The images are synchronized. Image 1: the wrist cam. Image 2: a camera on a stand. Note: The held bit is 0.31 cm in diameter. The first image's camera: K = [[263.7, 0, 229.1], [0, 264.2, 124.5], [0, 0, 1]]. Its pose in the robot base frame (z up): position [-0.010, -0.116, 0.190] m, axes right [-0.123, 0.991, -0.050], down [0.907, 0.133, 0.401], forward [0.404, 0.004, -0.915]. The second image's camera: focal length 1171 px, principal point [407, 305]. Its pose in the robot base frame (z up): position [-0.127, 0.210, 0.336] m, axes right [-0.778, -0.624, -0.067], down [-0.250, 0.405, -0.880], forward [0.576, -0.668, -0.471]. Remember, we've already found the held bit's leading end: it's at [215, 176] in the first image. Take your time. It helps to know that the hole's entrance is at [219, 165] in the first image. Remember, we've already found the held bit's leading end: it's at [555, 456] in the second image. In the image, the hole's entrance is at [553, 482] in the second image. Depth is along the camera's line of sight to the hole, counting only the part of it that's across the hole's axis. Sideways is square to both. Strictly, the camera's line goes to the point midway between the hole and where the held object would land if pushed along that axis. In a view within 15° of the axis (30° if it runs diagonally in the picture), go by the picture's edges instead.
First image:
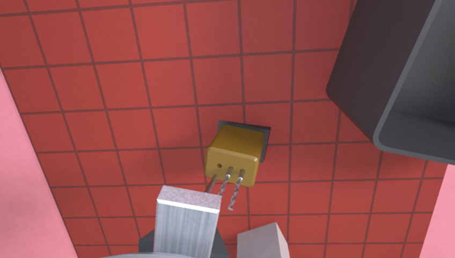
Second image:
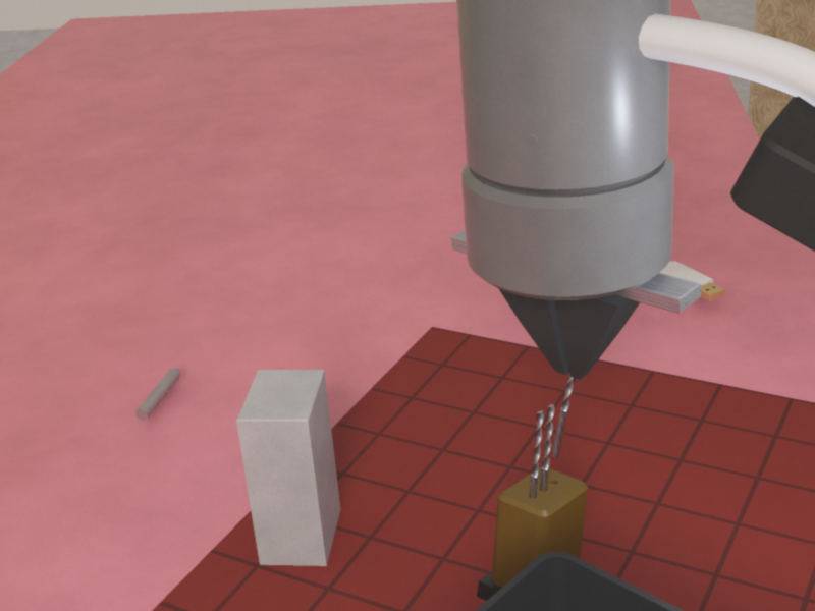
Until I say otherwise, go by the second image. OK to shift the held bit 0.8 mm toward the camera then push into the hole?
No. That move goes the wrong way. Swing the held bit's tail end 5.0° left and 3.1° away from the camera, pivoting on its leading end. Shift the held bit 0.8 mm away from the camera. Then push it straight in.
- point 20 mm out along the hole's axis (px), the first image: [210, 183]
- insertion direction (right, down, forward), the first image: [0.22, -0.37, 0.90]
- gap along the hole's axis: 12.2 mm
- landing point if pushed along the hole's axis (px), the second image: [552, 482]
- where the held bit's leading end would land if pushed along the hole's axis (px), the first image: [220, 166]
